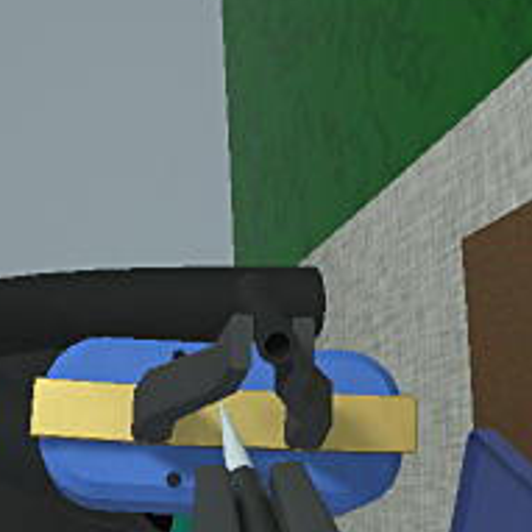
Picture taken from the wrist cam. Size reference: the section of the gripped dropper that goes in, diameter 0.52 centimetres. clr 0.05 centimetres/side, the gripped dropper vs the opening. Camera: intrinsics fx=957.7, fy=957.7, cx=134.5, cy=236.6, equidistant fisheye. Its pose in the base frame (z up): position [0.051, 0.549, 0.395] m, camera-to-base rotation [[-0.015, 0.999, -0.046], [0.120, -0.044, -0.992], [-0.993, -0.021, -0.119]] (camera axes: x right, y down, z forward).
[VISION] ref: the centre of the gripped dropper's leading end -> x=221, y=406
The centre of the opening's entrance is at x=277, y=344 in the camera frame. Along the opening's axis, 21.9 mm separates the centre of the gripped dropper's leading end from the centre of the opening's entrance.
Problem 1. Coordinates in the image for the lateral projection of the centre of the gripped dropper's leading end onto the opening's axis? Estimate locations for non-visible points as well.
x=290, y=375
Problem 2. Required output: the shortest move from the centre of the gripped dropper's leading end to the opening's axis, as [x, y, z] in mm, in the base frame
[-6.9, 3.4, -13.9]
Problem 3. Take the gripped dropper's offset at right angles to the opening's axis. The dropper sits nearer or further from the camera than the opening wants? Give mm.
Further, 1.8 mm.
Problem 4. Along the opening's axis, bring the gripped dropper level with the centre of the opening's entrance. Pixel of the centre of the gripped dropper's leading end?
x=214, y=373
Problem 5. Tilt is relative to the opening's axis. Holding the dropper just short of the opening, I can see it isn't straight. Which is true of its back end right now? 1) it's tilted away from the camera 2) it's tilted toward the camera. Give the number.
2
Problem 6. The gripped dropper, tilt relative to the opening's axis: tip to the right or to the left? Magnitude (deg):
left, 2°
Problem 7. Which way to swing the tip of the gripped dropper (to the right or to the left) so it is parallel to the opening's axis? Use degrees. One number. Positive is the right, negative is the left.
2
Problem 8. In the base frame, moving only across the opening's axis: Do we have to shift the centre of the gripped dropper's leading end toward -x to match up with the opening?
yes
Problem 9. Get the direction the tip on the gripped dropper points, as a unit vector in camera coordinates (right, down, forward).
[0.01, -0.09, 1.00]
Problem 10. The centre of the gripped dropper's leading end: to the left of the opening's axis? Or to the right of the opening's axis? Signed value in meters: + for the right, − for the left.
-0.0158
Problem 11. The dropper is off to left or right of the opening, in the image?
Left
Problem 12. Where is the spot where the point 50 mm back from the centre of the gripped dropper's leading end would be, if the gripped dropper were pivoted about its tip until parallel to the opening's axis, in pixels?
x=244, y=514
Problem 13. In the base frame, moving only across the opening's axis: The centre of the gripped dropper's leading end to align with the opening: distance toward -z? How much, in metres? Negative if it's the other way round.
0.0139
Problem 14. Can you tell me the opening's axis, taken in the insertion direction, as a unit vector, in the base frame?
[-0.23, -0.97, -0.13]
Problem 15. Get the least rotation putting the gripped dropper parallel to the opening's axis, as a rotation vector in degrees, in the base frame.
[0, 1, -5]
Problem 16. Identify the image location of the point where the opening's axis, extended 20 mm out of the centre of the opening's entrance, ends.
x=289, y=372
